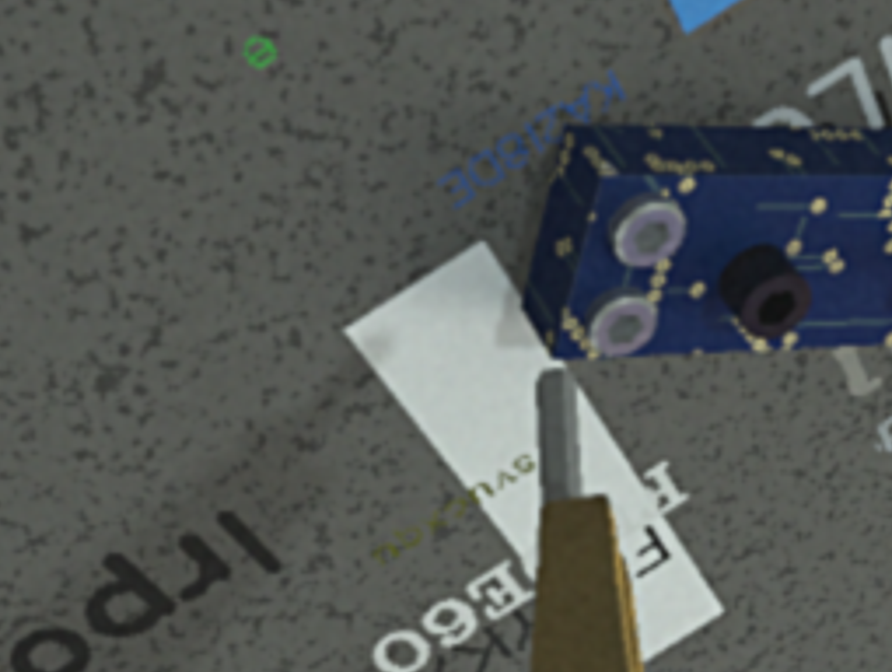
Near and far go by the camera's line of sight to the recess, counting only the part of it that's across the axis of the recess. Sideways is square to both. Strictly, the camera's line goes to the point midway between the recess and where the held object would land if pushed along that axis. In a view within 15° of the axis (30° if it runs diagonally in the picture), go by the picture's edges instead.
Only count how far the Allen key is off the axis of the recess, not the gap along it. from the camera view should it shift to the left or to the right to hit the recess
to the right

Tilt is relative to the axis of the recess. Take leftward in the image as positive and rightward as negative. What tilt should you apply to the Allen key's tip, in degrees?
21.1°

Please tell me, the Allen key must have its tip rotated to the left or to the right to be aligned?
To the left.

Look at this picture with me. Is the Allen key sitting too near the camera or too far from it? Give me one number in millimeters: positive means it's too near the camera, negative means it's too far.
+19.7 mm

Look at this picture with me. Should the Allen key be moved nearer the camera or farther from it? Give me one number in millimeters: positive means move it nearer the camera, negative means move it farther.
-19.7 mm

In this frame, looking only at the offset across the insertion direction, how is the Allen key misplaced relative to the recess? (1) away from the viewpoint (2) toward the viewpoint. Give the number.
2
